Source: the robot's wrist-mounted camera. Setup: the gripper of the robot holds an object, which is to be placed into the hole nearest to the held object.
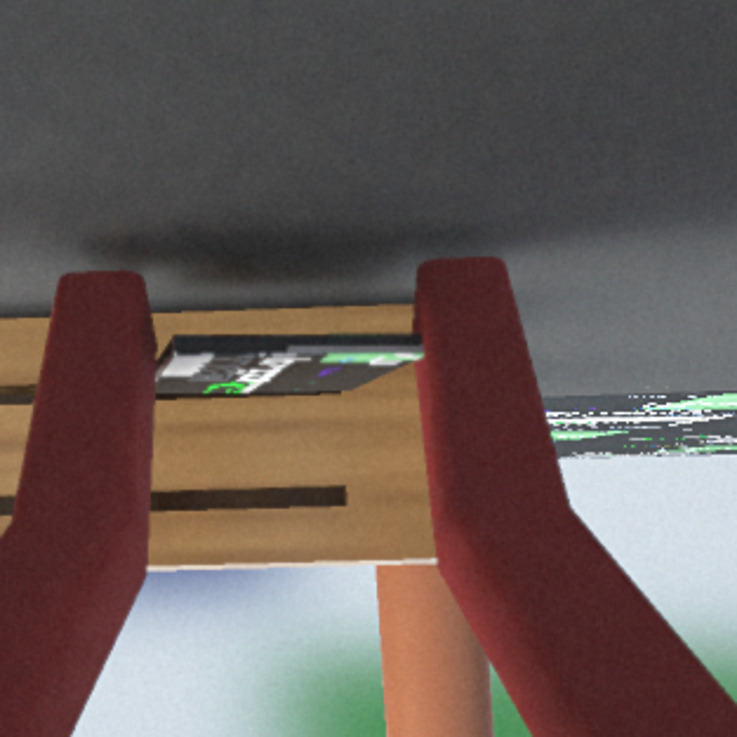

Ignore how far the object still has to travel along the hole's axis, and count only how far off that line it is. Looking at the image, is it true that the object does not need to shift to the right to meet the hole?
Yes

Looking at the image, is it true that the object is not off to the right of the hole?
No

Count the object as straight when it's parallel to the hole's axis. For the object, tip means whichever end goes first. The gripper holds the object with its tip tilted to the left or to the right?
The tip is tilted to the left.

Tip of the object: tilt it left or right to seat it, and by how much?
Right by 11°
